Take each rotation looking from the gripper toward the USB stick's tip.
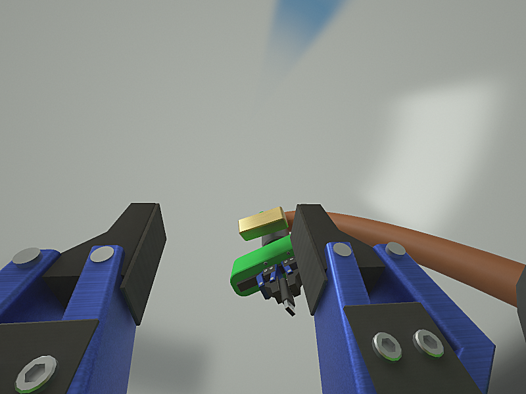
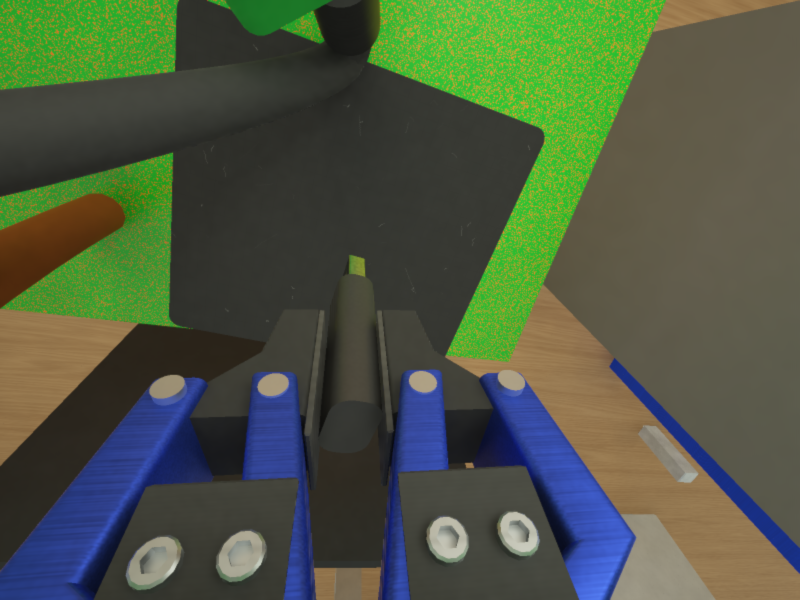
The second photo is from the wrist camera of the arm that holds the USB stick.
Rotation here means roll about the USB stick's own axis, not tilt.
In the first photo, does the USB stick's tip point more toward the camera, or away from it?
Toward

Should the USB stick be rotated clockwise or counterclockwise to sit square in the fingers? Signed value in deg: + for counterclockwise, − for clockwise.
15

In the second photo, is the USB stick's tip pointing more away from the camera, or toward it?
Away
